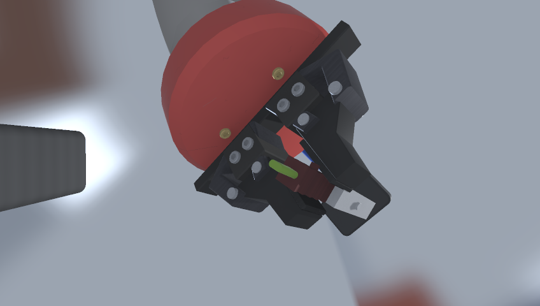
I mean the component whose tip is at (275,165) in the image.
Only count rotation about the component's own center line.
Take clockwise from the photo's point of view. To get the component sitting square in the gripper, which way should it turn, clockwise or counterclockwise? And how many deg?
Clockwise, 20°

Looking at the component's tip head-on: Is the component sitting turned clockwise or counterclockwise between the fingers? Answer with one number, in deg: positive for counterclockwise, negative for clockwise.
20

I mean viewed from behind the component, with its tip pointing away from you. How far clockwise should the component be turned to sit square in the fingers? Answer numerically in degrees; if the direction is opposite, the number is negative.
-20

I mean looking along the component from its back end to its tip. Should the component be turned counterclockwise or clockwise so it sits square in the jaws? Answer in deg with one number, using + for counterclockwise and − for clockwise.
20
